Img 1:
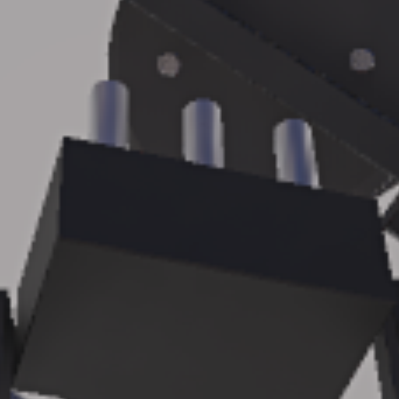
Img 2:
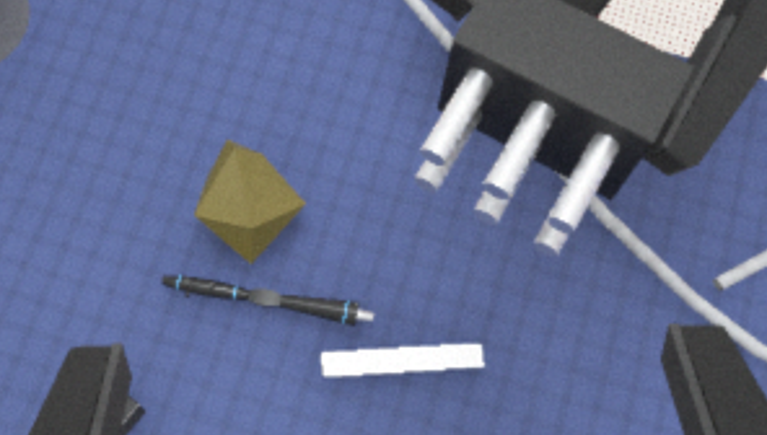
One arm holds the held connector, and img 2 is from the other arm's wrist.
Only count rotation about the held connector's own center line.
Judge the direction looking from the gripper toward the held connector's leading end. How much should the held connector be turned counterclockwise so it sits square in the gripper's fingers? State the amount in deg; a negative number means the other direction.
18

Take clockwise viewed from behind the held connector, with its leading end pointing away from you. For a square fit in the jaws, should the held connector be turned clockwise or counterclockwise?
counterclockwise

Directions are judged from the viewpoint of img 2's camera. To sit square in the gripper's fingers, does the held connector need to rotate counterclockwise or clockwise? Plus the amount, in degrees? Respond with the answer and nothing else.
clockwise, 18°
